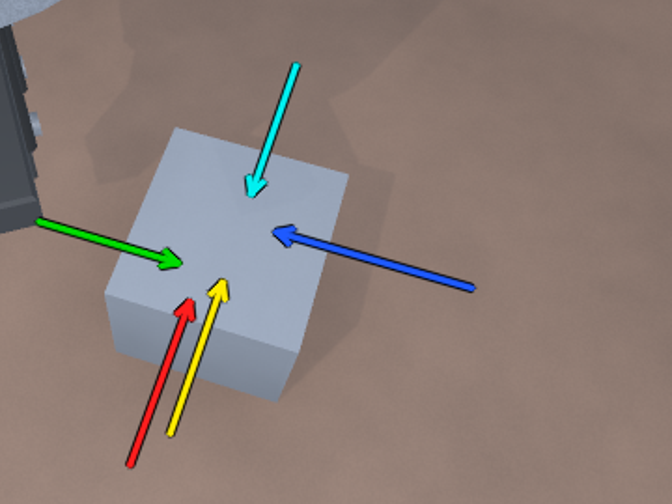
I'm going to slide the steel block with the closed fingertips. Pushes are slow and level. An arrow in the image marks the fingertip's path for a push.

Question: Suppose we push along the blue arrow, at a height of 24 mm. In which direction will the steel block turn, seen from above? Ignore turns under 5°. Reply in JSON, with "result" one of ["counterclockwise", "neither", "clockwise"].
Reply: {"result": "counterclockwise"}
